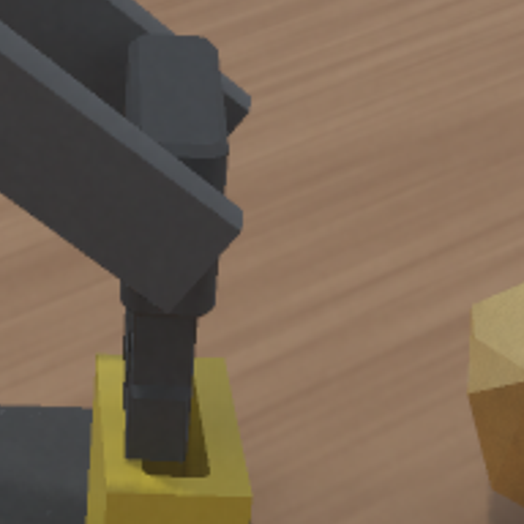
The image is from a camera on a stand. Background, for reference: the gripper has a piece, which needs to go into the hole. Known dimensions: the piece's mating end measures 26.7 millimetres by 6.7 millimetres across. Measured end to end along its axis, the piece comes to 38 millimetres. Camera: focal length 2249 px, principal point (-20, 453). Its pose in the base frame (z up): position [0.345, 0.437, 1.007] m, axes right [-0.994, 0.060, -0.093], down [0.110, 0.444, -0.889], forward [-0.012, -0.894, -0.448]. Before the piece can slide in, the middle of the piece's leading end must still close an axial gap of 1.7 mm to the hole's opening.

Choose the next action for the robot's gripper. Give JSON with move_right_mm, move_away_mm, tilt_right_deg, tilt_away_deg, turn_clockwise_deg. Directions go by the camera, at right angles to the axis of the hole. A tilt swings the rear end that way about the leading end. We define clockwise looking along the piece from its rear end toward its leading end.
{"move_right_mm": 2.0, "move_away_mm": -0.6, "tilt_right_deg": 0, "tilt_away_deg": 5, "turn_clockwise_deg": -2}
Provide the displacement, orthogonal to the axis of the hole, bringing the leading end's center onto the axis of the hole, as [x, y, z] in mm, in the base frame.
[-1.8, 0.9, -0.2]
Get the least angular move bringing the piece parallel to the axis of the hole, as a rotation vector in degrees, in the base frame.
[5, -1, 1]
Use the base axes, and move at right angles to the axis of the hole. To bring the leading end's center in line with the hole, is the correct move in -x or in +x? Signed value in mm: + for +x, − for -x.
-1.8
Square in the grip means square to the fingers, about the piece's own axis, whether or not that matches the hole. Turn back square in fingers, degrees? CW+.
+5°
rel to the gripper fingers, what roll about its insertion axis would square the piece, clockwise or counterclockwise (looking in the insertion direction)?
clockwise
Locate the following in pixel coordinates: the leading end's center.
(152, 403)
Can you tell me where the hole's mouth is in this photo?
(169, 420)
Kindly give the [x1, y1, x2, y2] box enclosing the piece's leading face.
[122, 350, 185, 462]
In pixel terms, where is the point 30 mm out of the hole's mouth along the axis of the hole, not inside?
(188, 166)
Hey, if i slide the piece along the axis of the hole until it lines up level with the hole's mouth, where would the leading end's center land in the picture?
(151, 417)
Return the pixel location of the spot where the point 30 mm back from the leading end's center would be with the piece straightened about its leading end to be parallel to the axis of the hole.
(171, 148)
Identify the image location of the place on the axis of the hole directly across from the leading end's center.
(170, 407)
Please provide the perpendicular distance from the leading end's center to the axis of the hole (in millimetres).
2.1 mm
